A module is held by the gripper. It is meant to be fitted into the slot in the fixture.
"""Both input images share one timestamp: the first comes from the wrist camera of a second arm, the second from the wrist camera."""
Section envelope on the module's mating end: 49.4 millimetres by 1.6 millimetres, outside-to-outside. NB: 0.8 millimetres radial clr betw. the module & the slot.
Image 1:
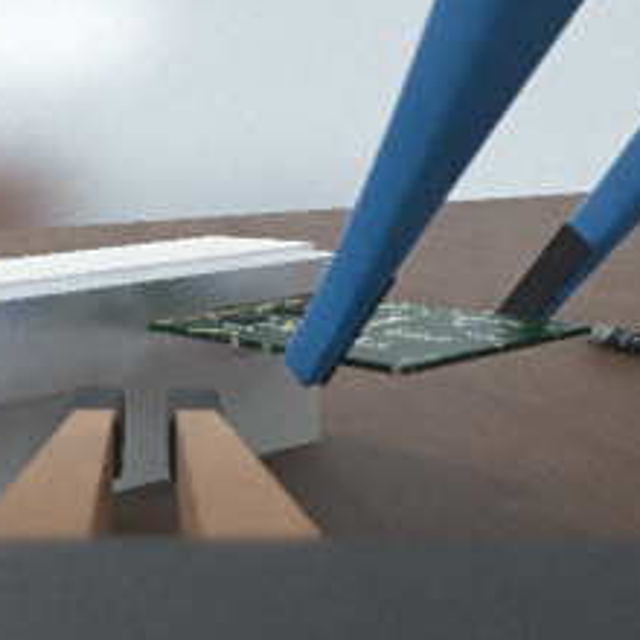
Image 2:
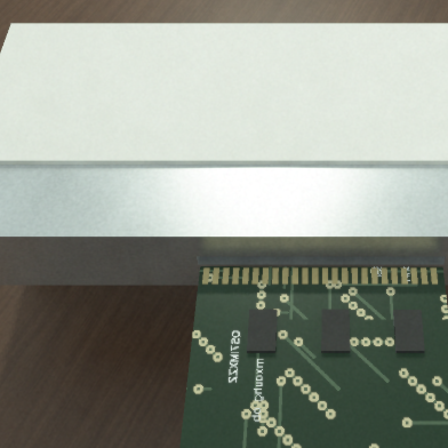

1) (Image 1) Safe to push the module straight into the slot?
Yes. It's lined up and straight, so guide it straight in.
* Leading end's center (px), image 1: (241, 311)
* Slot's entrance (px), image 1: (236, 311)
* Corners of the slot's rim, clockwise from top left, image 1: (140, 319), (321, 291), (321, 304), (141, 334)
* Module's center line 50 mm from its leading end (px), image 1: (414, 336)
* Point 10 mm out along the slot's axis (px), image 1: (265, 316)
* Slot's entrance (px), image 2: (321, 260)
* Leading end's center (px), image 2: (321, 268)
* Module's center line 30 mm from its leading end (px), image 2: (321, 416)
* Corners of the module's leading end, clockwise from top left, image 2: (202, 266), (440, 266), (439, 270), (203, 269)
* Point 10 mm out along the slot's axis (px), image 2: (321, 305)
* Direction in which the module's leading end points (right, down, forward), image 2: [0.00, -0.76, 0.65]
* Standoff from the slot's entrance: 2 mm
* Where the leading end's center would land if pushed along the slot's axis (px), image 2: (321, 260)
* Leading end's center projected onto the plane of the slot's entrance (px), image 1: (236, 310)
